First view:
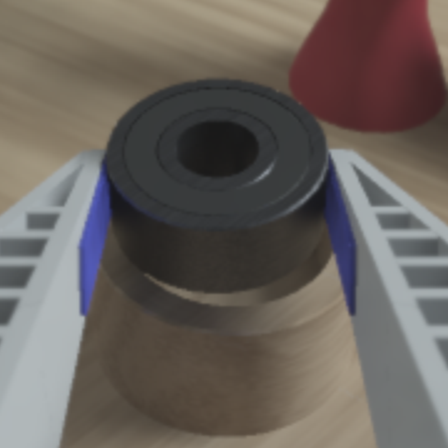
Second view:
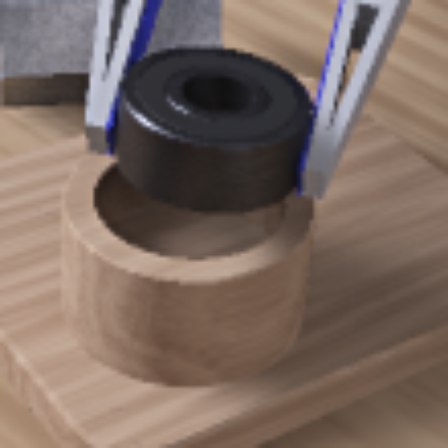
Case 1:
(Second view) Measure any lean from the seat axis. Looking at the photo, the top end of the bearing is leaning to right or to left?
right
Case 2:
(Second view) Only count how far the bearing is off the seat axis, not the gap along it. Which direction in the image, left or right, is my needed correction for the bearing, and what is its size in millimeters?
Left, 2.3 mm
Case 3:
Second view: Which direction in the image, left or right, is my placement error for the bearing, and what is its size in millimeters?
Right, 2.3 mm
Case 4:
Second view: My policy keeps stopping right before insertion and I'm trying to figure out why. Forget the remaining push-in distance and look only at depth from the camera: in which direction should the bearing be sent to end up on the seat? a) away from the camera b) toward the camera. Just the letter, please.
b
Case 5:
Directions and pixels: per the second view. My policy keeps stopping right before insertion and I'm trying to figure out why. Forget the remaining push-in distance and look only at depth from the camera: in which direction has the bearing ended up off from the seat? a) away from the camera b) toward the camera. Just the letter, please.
a
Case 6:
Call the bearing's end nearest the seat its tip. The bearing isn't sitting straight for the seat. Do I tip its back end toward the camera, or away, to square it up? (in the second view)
Toward
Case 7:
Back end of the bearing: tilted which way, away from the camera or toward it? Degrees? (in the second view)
Away from the camera, 2°
